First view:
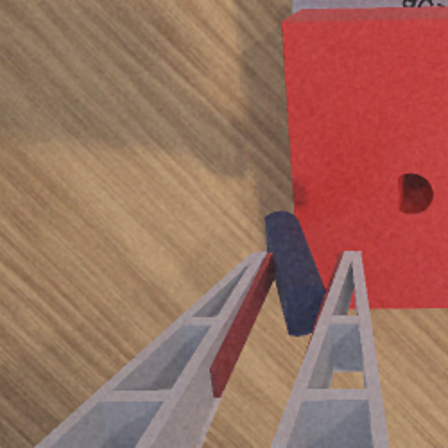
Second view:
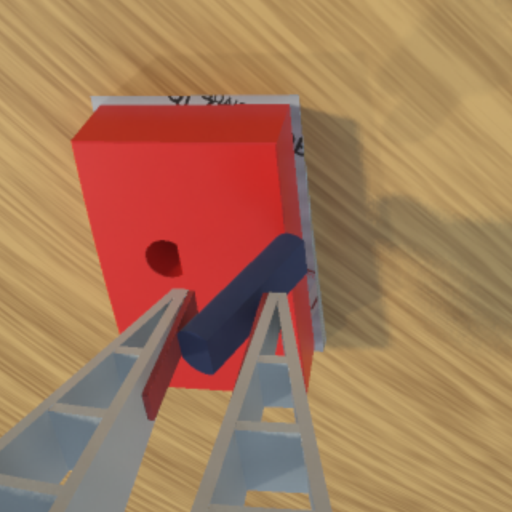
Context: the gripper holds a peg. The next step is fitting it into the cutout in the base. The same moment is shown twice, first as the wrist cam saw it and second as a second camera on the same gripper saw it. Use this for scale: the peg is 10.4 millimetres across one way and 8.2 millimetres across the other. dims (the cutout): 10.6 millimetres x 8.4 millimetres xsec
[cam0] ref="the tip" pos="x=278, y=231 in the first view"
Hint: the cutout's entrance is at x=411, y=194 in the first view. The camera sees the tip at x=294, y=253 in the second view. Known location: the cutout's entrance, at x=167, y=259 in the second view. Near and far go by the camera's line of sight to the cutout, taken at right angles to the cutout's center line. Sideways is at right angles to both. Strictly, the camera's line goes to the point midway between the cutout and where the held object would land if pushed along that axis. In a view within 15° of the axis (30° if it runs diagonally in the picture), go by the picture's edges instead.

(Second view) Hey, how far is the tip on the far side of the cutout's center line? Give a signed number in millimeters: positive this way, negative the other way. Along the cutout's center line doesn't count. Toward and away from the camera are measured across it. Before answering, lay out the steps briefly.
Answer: The second view: tip at x=294, y=253, cutout at x=167, y=259
The first view: tip at x=278, y=231, cutout at x=411, y=194
Let g be the gap along the axis, d the offset away from the second view's camera, and s the offset to the right in the second view
s ≈ 26.2 mm
In the second view it looks -12.5 mm out along the axis: 0.64 g + 0.76 d - 0.08 s = -12.5
In the first view it looks 14.9 mm out along the axis: 0.42 g - 0.9 d - 0.14 s = 14.9
Solving: g = 5.3 mm, d = -18.2 mm
=> -18.2
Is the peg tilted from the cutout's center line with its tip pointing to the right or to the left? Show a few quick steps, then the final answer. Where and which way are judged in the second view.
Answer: Tip at x=294, y=253
30 mm back along its center line: x=213, y=336
If it were straight, that would be at x=273, y=347
The difference has a component of 59.0 px to the left
At about 5.42 px/mm, that's 59.0 / 5.42 = 10.9 mm
Its back end leans asin(10.9 / 30) = 21° that way, so its tip points to the right
=> right
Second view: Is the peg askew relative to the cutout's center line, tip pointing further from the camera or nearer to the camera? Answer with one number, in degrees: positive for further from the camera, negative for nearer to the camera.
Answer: -10
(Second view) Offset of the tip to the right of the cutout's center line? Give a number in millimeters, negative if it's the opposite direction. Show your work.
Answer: Tip at x=294, y=253, cutout at x=167, y=259
Gap along the axis ≈ 5.4 mm
Pushed straight in, it lands at x=297, y=239
Its miss has a component of 116.7 px to the right
Scale that way ≈ 4.45 px/mm
Offset = 116.7 / 4.45 = 26.2 mm
=> 26.2
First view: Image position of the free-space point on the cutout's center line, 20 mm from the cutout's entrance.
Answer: x=402, y=233
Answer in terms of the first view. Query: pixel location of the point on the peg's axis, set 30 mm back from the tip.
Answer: x=298, y=296
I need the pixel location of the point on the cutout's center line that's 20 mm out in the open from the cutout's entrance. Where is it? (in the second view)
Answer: x=143, y=313
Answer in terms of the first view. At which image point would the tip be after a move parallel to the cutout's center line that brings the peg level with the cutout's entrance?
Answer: x=284, y=221
